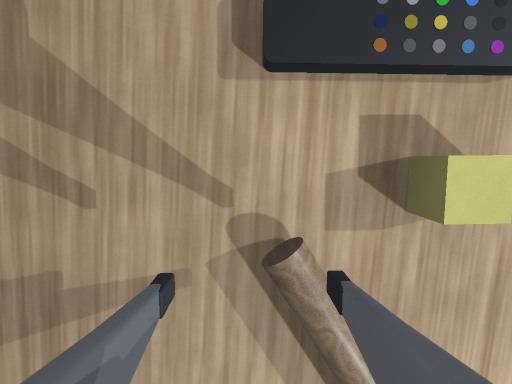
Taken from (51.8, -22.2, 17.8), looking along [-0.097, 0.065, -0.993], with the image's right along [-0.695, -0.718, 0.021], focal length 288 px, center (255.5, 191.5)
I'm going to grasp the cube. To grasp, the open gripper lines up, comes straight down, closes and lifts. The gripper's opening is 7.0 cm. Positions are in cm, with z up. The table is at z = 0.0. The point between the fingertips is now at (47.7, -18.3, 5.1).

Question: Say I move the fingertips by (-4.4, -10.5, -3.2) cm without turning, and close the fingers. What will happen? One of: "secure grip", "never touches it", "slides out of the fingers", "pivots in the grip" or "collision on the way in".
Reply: secure grip

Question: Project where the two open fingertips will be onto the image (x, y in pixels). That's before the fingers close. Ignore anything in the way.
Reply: (378, 187) and (500, 186)

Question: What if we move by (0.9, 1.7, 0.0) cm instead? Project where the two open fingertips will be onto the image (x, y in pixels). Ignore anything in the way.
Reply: (135, 296) and (287, 293)
